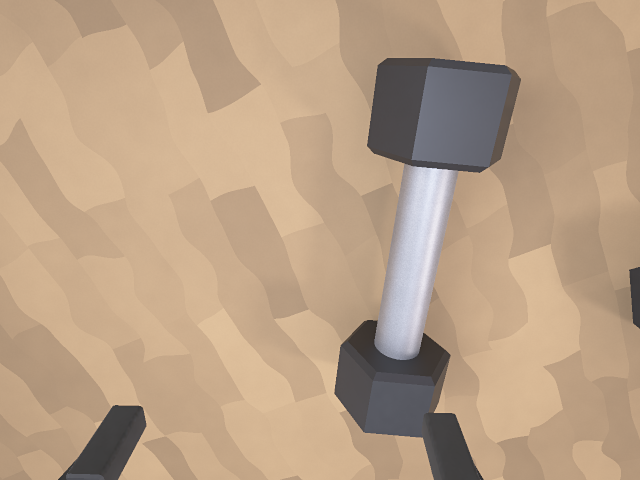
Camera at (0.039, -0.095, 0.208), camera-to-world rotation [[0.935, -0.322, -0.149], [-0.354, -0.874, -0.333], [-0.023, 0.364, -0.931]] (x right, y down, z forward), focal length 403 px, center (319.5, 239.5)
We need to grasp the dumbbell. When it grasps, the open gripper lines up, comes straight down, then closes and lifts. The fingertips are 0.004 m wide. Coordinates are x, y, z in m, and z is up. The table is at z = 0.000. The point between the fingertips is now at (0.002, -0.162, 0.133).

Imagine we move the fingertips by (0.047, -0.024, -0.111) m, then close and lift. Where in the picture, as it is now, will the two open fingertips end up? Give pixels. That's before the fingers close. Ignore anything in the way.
(345, 256) and (479, 258)

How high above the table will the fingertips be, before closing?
0.022 m

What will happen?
It's held firmly, and lifts cleanly.
